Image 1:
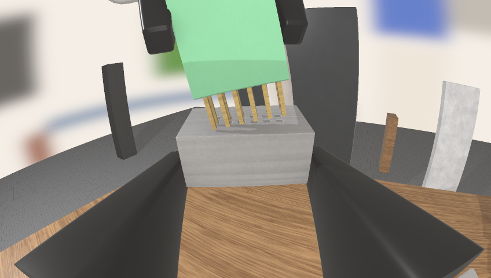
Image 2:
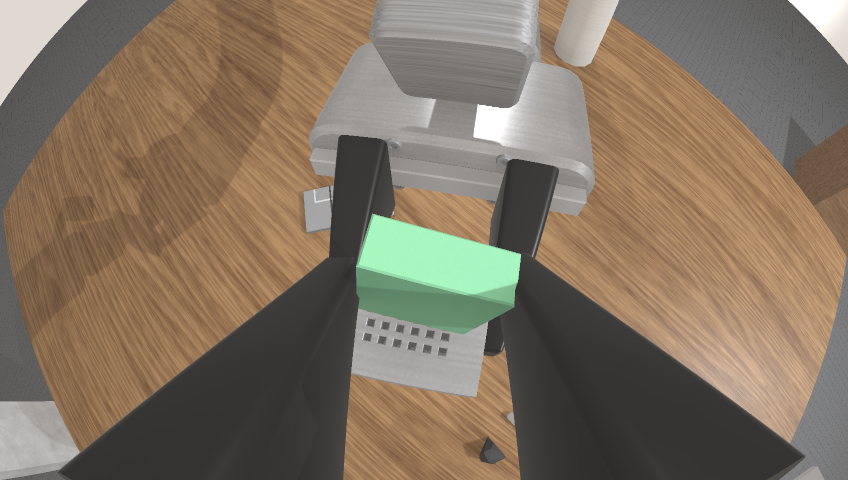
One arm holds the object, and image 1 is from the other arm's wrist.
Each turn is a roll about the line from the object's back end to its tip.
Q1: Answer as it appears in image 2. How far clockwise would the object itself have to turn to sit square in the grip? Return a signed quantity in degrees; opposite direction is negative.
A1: -13

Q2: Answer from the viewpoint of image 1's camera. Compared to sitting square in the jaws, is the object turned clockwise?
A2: Yes

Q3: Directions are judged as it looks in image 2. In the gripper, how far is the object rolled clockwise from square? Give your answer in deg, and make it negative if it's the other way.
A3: 13

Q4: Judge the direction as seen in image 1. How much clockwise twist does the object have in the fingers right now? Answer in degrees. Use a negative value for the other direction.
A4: 13
